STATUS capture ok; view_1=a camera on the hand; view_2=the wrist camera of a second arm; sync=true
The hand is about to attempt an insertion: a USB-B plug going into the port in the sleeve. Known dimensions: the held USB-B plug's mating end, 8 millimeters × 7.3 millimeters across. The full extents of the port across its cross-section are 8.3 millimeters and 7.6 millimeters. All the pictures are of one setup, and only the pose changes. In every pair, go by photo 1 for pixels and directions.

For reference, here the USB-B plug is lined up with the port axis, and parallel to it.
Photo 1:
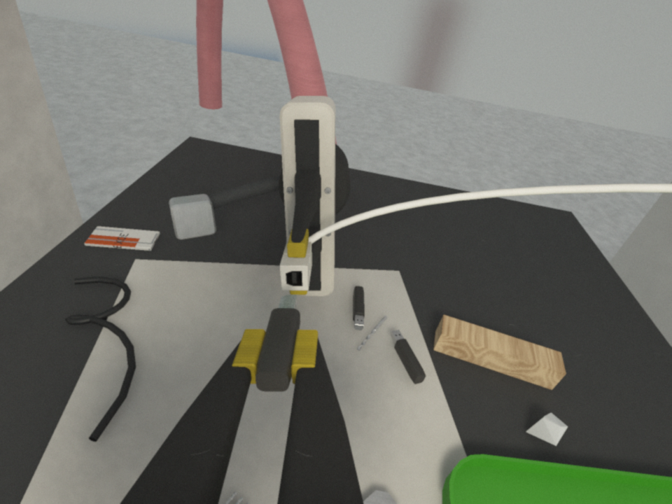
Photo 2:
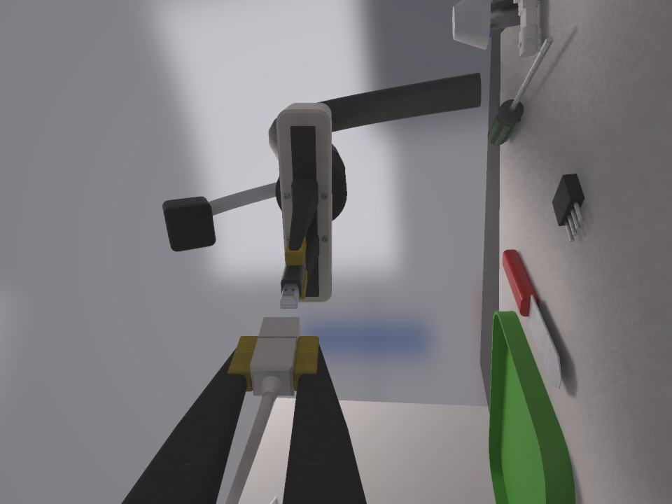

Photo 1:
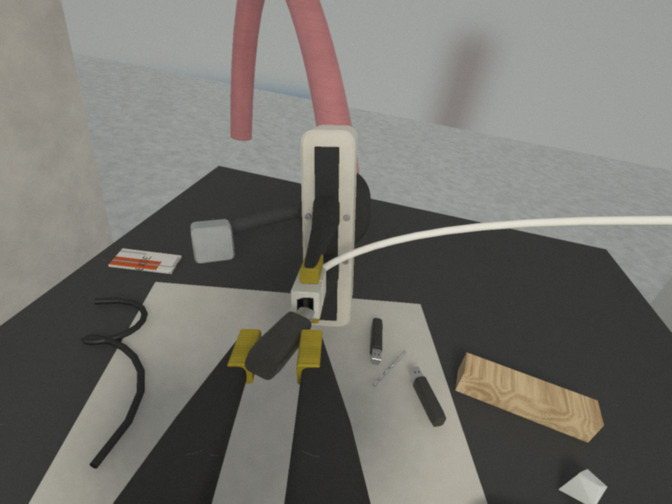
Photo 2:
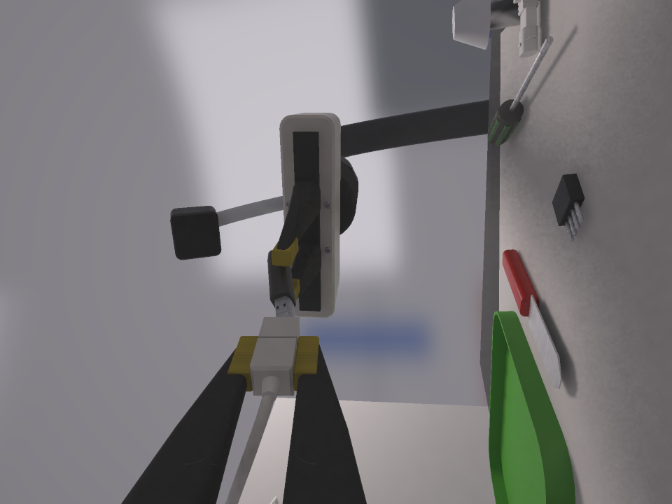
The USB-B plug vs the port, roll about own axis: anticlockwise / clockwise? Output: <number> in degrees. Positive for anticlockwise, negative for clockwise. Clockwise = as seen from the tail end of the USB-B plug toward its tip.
-19.1
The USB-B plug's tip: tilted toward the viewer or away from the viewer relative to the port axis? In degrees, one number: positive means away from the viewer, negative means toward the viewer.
7.7
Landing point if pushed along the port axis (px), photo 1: (308, 305)
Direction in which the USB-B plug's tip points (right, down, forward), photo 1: [0.24, -0.18, 0.95]
